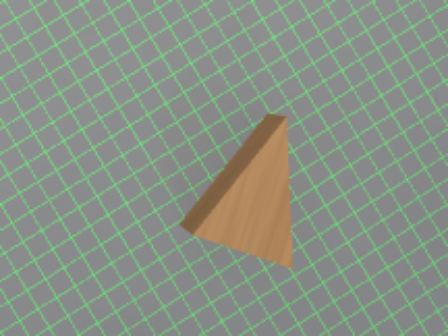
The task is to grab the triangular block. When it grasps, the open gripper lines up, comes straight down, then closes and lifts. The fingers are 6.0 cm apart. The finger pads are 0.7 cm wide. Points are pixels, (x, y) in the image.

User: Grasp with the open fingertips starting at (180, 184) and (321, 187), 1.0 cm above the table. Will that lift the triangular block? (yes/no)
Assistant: yes
